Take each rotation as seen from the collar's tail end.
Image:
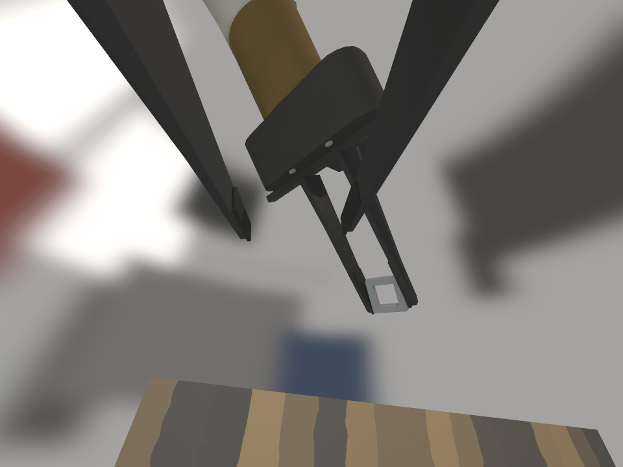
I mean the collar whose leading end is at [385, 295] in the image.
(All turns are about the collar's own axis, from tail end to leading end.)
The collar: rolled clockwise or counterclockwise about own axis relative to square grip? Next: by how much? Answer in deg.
8 degrees counterclockwise
